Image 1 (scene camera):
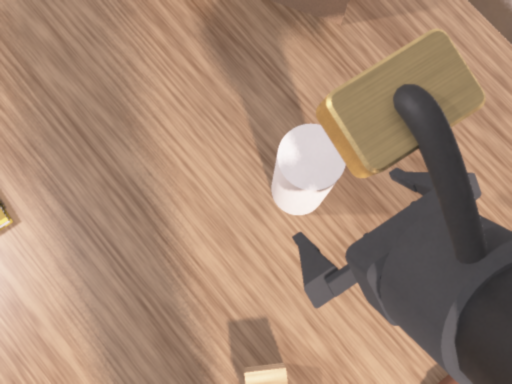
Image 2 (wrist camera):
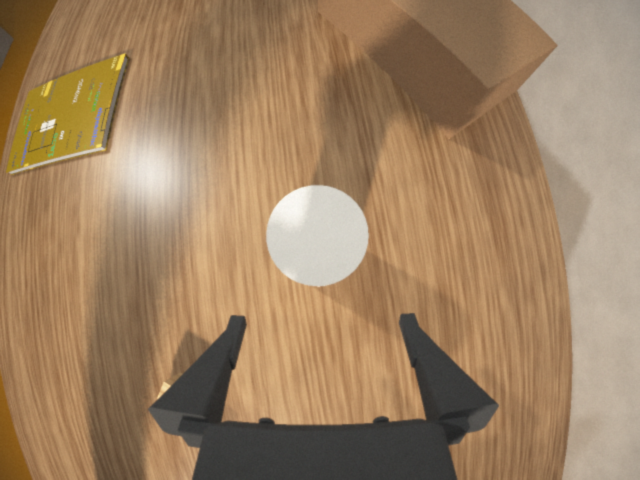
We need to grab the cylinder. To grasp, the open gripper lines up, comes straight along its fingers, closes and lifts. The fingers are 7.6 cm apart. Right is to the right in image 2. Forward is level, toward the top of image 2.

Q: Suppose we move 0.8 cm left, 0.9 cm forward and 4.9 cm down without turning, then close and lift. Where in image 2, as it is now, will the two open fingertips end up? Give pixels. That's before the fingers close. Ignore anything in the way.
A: [251, 299] and [369, 298]

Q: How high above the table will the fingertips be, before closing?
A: 6.3 cm

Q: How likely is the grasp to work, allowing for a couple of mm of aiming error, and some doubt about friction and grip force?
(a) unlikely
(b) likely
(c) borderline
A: a
